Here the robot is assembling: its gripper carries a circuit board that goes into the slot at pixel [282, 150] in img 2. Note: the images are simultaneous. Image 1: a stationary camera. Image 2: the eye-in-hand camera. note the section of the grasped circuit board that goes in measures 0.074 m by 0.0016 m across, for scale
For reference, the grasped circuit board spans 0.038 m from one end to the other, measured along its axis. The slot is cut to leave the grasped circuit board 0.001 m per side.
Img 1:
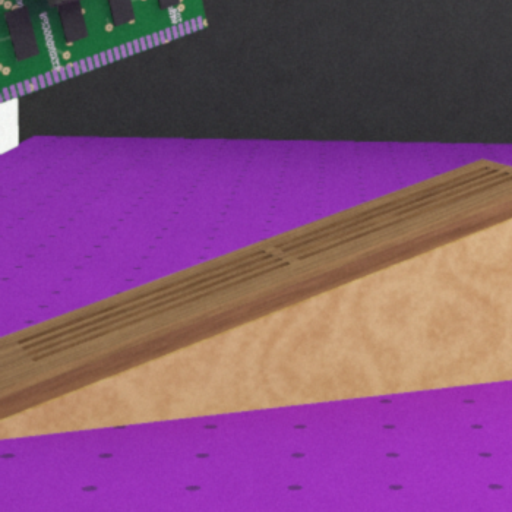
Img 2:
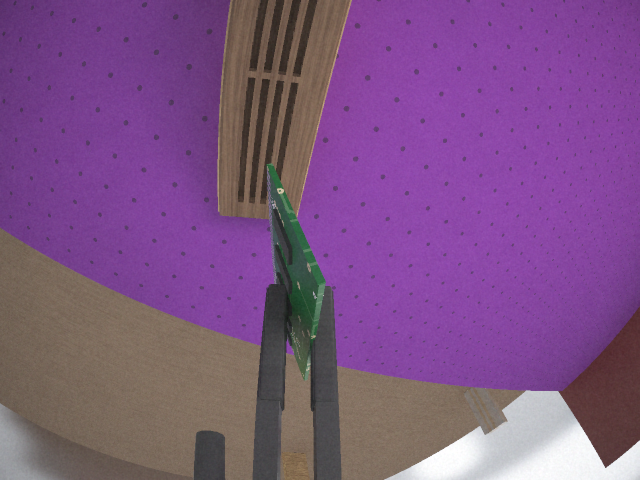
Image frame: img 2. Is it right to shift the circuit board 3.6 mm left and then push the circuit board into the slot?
No. That move goes the wrong way. Swing the circuit board's rear end 15.3 degrees left and 2.0 degrees to the near side, pivoting on its leading end. Twist it 8.5 degrees clockwise, as seen from its rear end. Move the circuit board 3.6 mm right. Then guide it straight in.
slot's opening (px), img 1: [165, 309]
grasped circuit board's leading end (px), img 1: [87, 71]
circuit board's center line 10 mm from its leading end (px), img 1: [78, 37]
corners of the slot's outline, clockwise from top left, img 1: [31, 358], [286, 261], [290, 263], [33, 361]
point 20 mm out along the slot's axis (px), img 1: [144, 243]
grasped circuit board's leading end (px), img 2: [273, 251]
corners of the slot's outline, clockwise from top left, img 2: [291, 82], [298, 83], [276, 205], [270, 204]
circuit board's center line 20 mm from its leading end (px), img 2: [291, 299]
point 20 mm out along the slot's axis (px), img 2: [282, 171]
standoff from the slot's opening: 69.3 mm
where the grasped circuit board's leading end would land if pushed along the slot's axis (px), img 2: [275, 150]
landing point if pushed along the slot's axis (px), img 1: [160, 307]

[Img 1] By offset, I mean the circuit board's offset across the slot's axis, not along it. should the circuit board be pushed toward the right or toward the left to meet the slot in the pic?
toward the right

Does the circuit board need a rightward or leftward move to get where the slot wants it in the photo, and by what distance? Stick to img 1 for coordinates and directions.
Rightward, 1.0 mm
